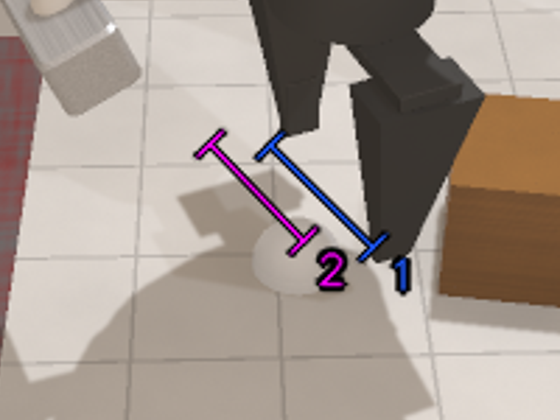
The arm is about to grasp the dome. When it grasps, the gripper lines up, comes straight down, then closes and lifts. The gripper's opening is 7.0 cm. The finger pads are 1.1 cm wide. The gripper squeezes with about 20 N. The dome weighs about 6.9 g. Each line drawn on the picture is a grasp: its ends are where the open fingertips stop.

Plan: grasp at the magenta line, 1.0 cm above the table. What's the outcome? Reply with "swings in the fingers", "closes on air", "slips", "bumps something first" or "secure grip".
bumps something first
